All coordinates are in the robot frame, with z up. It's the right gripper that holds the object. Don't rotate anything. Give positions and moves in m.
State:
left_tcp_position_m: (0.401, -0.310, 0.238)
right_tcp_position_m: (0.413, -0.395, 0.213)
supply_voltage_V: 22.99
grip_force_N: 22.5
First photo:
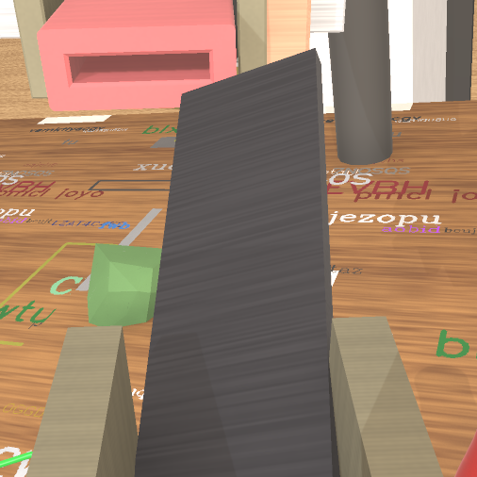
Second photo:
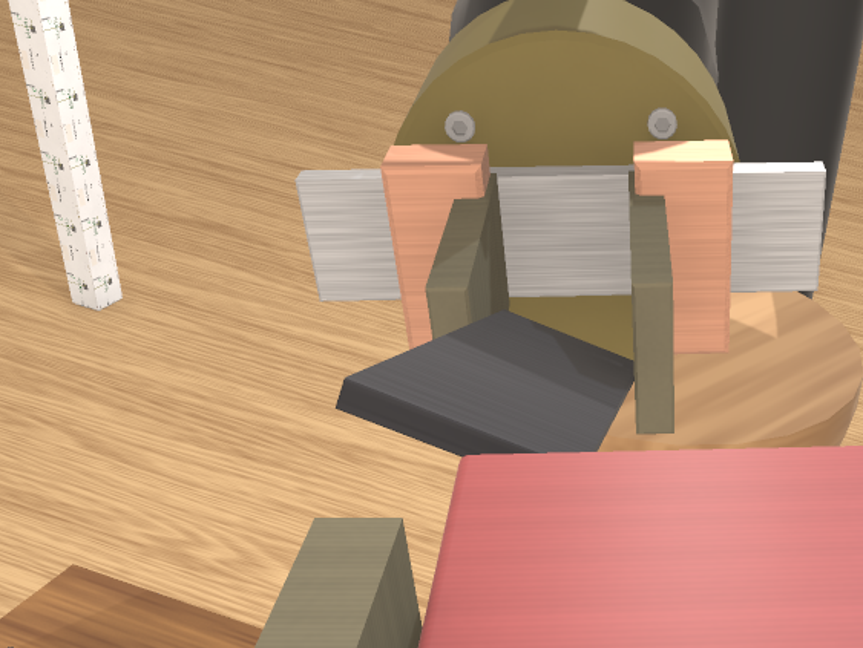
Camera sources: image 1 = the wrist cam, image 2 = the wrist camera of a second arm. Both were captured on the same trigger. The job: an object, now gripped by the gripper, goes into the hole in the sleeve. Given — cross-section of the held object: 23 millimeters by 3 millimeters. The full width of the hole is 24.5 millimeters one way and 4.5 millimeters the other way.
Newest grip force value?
22.5 N
